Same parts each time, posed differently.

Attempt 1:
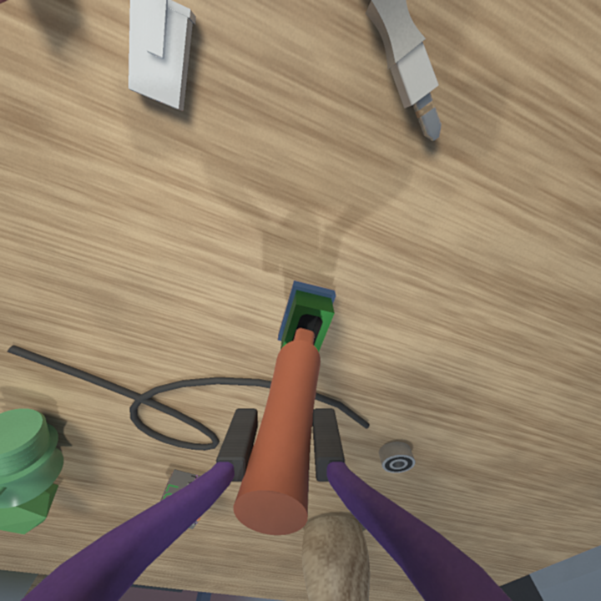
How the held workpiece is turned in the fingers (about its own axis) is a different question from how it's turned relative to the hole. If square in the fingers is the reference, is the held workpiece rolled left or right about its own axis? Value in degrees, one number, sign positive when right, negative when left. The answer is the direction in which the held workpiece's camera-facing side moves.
13
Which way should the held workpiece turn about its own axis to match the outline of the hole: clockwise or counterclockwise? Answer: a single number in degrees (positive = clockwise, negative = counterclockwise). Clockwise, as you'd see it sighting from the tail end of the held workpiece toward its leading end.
2
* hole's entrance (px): (305, 335)

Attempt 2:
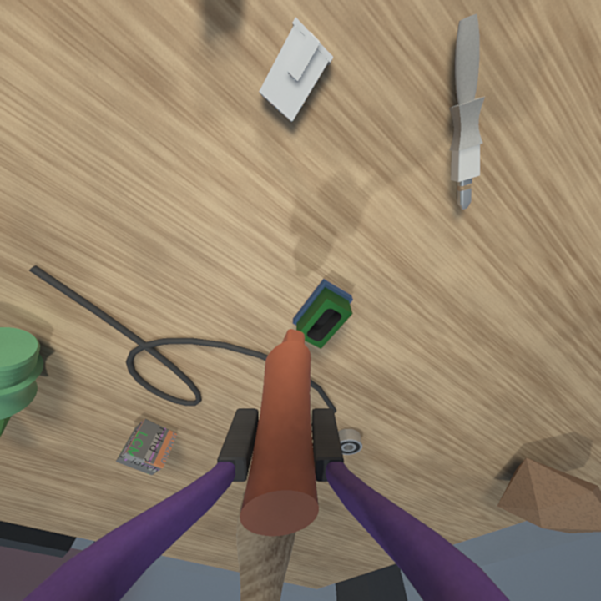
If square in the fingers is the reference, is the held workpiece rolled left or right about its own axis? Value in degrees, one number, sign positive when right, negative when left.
22
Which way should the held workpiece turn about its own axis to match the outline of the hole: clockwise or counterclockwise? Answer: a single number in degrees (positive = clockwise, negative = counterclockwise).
11
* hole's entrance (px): (323, 325)

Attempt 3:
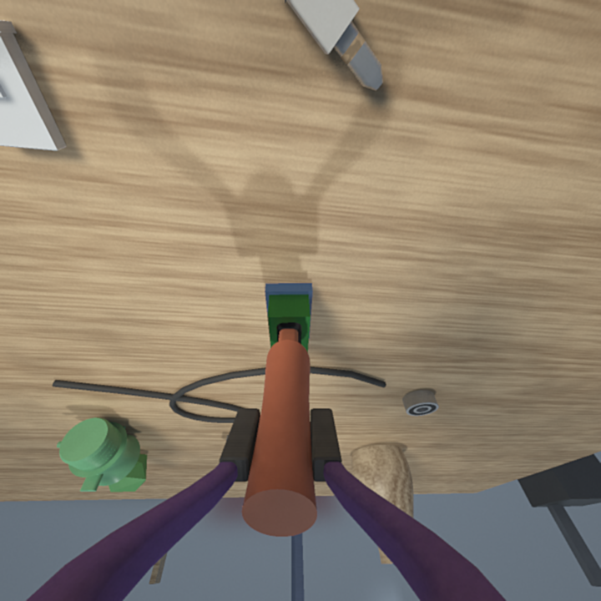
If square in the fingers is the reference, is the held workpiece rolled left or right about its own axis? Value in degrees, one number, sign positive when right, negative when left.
0
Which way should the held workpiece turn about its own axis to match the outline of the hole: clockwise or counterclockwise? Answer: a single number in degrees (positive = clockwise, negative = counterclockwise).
1
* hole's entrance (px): (289, 339)

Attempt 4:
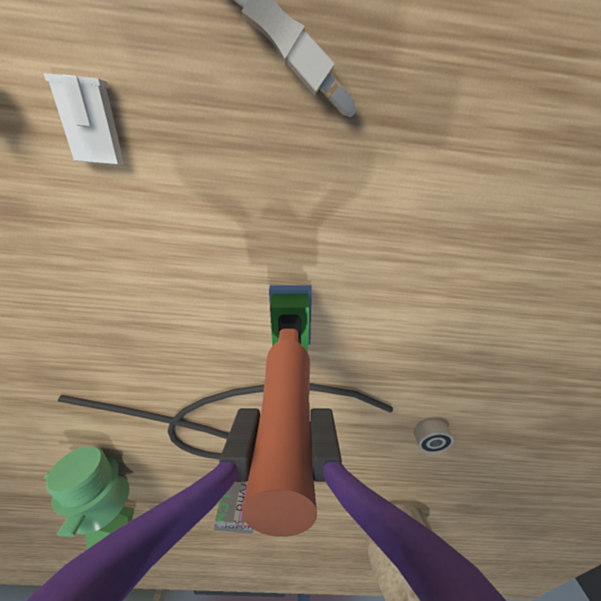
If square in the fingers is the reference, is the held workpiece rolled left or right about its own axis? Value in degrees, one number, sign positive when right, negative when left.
0
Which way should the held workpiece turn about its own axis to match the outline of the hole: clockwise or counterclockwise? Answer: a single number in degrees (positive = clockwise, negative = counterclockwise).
0
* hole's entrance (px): (290, 334)

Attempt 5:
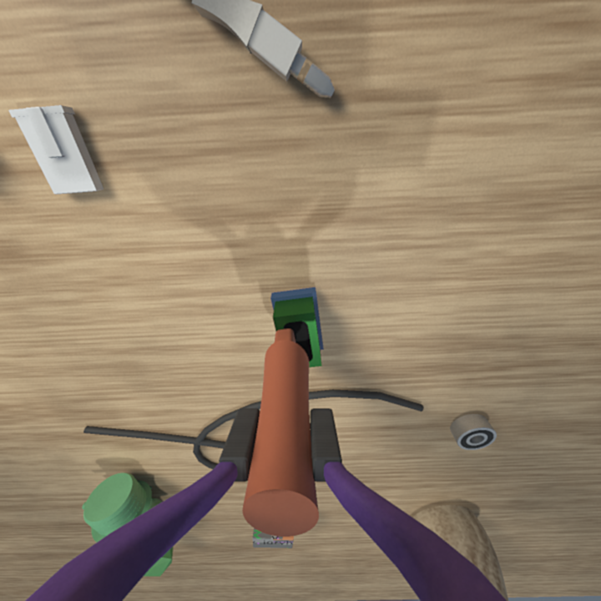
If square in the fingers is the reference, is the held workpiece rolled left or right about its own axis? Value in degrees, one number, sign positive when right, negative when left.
-8
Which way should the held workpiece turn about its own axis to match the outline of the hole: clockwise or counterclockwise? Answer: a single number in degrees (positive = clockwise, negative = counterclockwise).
0
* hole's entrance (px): (298, 343)

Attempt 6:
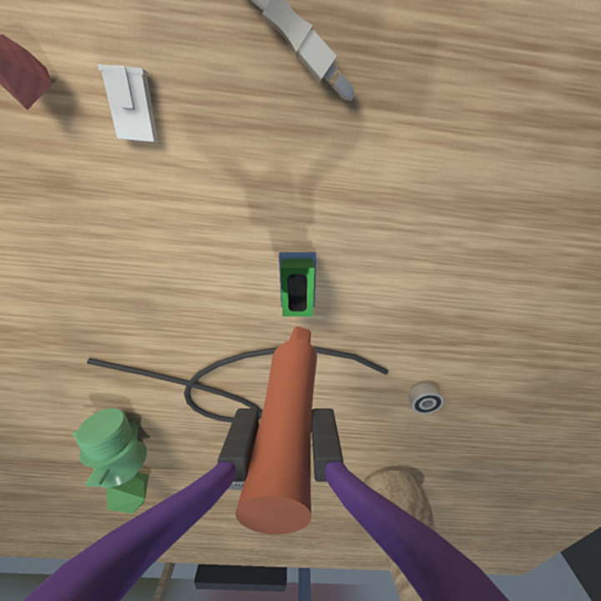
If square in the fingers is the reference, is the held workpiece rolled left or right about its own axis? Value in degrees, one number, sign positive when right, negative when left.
18
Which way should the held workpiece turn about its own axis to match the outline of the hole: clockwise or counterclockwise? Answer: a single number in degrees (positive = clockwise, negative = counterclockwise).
-18
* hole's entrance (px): (297, 293)

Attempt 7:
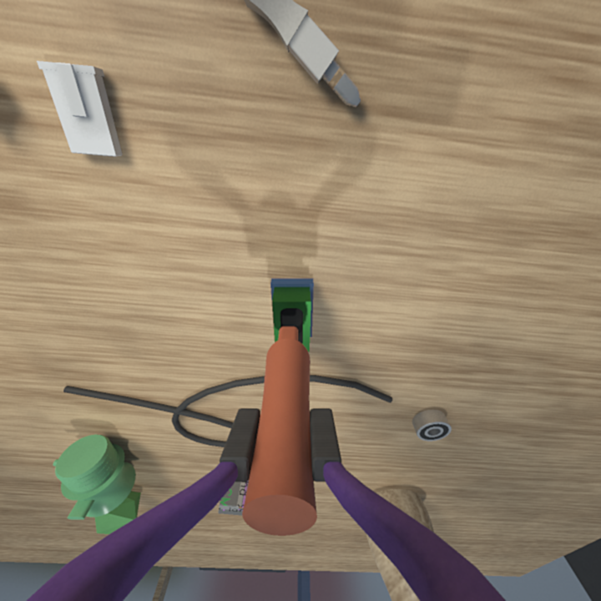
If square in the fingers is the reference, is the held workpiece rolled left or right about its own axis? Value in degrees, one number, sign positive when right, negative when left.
0
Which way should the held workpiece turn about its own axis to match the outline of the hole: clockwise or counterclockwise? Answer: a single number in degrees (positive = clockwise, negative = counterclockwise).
0
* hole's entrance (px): (291, 328)

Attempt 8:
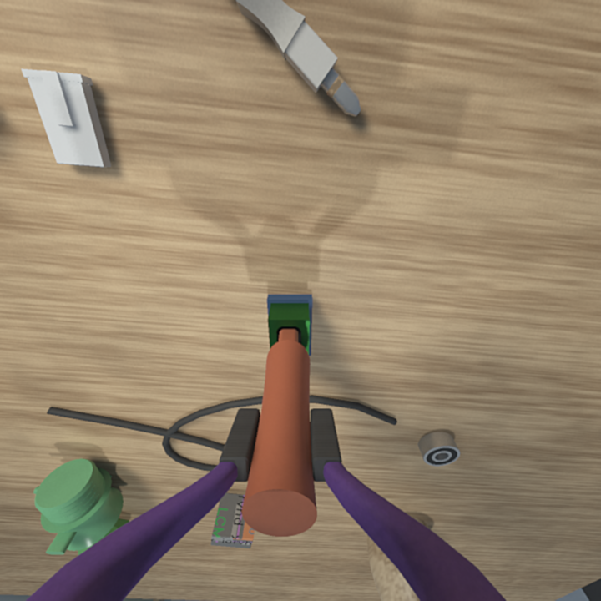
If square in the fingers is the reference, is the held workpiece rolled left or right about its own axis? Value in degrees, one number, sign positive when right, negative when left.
0
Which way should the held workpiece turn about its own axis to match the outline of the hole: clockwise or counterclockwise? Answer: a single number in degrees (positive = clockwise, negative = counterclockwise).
0
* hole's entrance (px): (289, 347)
